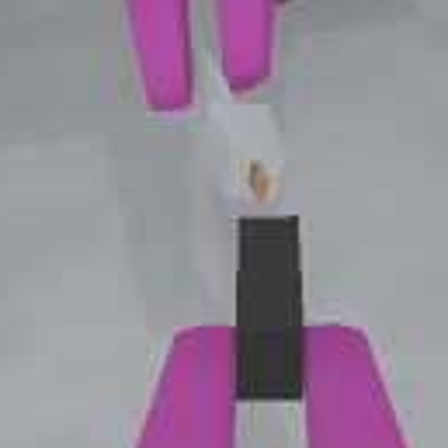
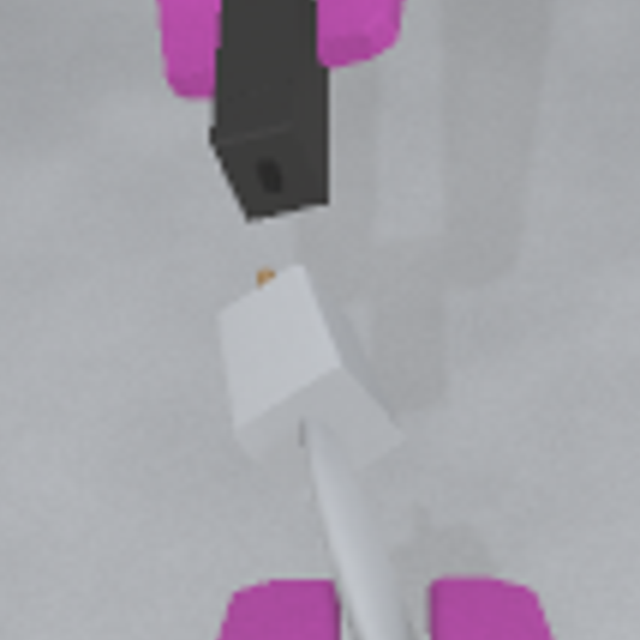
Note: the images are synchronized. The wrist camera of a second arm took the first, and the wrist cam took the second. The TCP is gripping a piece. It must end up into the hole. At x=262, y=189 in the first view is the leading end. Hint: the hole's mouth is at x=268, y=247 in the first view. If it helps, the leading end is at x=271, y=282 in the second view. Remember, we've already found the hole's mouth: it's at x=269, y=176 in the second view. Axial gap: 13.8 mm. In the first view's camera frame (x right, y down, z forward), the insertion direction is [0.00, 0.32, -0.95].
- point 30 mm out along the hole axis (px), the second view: x=258, y=445

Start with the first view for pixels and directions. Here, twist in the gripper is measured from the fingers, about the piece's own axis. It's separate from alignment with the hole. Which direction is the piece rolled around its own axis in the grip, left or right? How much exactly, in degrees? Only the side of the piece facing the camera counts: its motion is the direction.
Hard to tell from this view: somewhere between 25° right and 59° right. I'd look again from closer, or from another side.
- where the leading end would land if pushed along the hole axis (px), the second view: x=275, y=168
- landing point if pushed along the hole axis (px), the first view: x=262, y=242

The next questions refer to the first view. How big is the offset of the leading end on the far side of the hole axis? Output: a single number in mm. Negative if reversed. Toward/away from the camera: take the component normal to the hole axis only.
-0.8
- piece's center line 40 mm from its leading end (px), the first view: x=205, y=74

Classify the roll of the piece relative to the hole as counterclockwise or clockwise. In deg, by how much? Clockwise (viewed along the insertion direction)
Hard to tell from this view: somewhere between 5° counterclockwise and 38° counterclockwise. A closer look or another angle would help.

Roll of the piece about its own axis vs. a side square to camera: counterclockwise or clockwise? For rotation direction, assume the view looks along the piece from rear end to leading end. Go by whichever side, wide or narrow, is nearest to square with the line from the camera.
counterclockwise
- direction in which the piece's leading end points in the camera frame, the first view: [0.25, 0.31, -0.92]
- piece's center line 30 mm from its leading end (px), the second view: x=359, y=559

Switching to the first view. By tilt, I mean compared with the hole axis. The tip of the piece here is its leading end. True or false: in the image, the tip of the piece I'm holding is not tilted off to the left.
True
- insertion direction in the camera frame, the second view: [0.02, -0.56, 0.83]

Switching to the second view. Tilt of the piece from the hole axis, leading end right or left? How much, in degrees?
left, 13°

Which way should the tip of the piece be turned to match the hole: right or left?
Right

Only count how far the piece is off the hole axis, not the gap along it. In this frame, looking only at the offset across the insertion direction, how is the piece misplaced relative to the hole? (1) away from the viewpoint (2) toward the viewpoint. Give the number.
2
